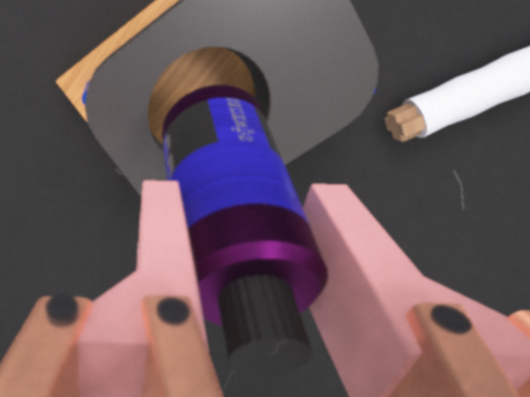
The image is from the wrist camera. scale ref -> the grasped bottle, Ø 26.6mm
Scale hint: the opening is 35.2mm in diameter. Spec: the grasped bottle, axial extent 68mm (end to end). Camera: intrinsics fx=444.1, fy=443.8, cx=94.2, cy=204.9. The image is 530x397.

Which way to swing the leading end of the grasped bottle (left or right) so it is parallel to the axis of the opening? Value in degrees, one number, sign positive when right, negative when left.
-1
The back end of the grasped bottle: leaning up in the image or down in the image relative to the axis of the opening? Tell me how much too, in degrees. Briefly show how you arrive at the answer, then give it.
Leading end at x=210, y=124
50 mm back along its center line: x=248, y=272
If it were straight, that would be at x=274, y=190
The difference has a component of 91.7 px down in the image
At about 4.99 px/mm, that's 91.7 / 4.99 = 18.4 mm
Its back end leans asin(18.4 / 50) = 22° that way, so its leading end points up in the image
Final answer: down, 22°
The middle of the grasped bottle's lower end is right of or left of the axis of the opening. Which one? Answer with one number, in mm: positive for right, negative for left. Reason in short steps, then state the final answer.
Leading end at x=210, y=124, opening at x=208, y=111
Gap along the axis ≈ 8.3 mm
Pushed straight in, it lands at x=204, y=118
Its miss has a component of 4.1 px left
Scale that way ≈ 3.47 px/mm
Offset = 4.1 / 3.47 = 1.2 mm
Final answer: -1.2
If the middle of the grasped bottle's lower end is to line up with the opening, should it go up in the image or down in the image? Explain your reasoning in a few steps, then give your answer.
Leading end at x=210, y=124, opening at x=208, y=111
Gap along the axis ≈ 8.3 mm
Pushed straight in, it lands at x=204, y=118
Its miss has a component of 7.4 px down in the image
Scale that way ≈ 3.47 px/mm
Offset = 7.4 / 3.47 = 2.1 mm
Final answer: up
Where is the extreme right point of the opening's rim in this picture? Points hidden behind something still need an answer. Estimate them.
x=270, y=111
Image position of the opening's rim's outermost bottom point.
x=203, y=168
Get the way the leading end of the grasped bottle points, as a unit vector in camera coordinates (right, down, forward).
[0.04, -0.70, 0.71]
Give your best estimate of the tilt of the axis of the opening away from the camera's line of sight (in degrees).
17°
